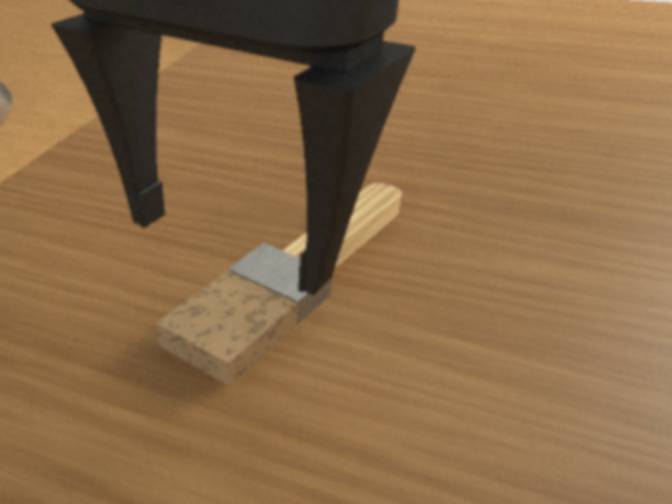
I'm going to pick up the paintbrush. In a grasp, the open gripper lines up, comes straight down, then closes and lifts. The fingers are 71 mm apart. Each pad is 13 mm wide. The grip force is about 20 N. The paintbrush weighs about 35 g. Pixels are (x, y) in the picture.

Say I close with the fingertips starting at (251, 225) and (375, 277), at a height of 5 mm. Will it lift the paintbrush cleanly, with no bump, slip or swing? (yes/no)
yes
